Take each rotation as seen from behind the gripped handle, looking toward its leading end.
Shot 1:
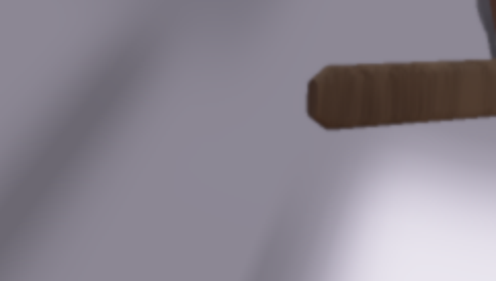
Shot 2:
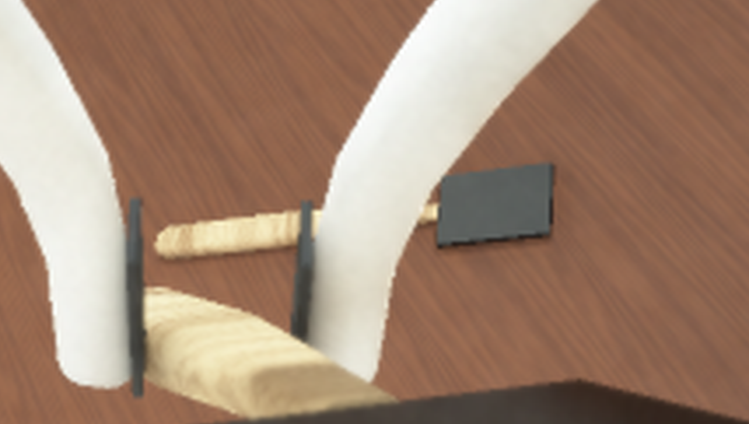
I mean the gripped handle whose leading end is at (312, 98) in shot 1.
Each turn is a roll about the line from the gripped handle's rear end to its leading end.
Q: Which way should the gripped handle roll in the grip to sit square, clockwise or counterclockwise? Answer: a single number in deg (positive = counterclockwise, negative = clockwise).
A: -7

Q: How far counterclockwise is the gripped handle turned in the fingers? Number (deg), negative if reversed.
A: 7
